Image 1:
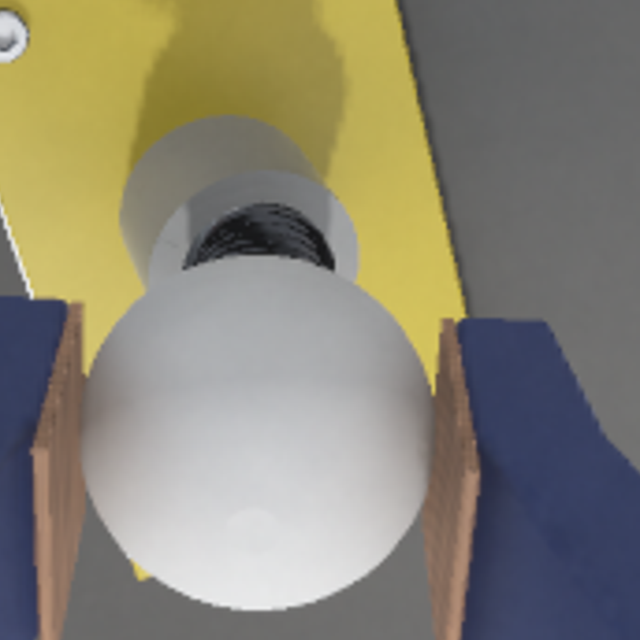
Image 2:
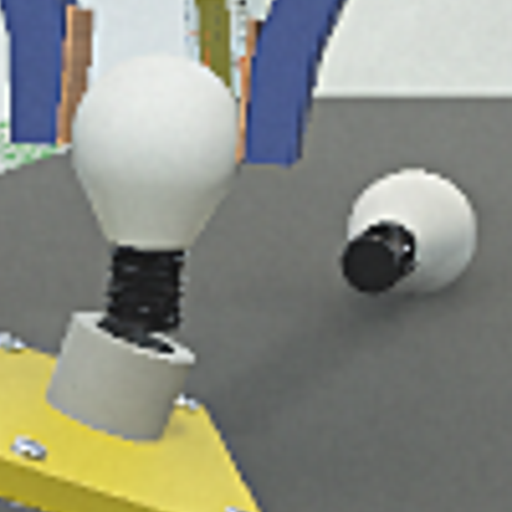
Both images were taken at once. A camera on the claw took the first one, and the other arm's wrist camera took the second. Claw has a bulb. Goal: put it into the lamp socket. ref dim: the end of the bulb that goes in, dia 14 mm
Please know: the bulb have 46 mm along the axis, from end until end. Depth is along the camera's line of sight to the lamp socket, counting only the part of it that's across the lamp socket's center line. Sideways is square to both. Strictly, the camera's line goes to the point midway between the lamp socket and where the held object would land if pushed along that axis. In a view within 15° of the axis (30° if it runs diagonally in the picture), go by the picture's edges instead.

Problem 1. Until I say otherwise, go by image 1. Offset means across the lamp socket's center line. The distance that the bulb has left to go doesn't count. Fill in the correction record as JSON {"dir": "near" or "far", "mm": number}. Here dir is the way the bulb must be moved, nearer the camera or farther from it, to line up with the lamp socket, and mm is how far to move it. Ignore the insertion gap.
{"dir": "far", "mm": 1}
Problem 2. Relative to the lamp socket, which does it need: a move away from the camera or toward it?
away
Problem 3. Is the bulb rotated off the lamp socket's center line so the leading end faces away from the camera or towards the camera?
away
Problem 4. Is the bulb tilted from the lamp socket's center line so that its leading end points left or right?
right
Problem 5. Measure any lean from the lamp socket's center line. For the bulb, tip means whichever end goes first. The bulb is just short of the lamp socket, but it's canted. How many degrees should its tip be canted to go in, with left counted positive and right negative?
+14°
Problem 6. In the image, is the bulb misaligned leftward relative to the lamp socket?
No
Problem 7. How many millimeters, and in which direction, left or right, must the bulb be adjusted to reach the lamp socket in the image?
1 mm, left
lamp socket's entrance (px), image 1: (255, 270)
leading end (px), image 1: (264, 266)
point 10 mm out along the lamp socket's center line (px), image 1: (282, 317)
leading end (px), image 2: (141, 325)
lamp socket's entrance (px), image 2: (134, 336)
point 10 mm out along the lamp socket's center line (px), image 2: (155, 281)
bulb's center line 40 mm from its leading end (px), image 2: (162, 88)
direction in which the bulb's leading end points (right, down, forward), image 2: [-0.07, 0.98, 0.17]
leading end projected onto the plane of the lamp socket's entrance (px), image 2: (137, 336)
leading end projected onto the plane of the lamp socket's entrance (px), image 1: (259, 258)
